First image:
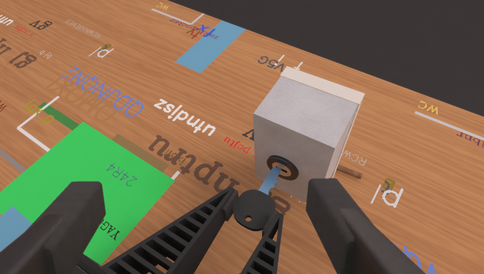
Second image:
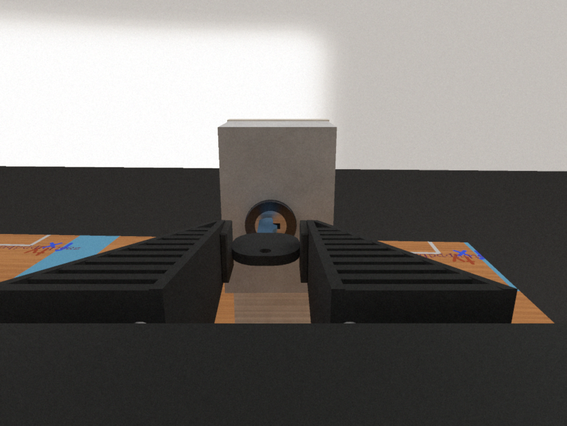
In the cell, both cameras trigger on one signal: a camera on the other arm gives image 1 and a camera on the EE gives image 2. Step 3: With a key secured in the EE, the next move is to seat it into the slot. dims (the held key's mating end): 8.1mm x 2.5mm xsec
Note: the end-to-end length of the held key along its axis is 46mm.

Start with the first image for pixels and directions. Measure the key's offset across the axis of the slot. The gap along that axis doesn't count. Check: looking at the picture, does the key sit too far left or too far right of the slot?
Too far left
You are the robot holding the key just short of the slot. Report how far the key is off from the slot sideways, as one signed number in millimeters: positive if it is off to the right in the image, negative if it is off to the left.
-1.3 mm
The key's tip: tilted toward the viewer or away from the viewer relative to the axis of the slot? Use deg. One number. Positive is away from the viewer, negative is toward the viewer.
+1
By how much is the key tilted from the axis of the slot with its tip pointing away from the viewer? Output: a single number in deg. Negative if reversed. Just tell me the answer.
+1
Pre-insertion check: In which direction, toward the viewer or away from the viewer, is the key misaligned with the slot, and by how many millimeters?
Toward the viewer, 2.9 mm
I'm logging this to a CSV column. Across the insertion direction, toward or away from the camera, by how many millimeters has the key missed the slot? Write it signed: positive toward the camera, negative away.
2.9
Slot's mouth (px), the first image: [281, 169]
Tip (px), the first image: [279, 168]
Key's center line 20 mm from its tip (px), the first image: [265, 192]
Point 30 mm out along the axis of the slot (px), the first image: [259, 205]
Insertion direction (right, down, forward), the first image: [0.53, -0.71, 0.47]
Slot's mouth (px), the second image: [270, 226]
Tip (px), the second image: [269, 220]
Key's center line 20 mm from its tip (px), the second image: [267, 235]
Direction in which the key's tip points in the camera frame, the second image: [0.00, -0.28, 0.96]
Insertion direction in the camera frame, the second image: [0.00, -0.29, 0.96]
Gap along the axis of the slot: 1.6 mm
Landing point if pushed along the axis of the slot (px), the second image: [269, 219]
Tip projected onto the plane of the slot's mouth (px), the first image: [280, 166]
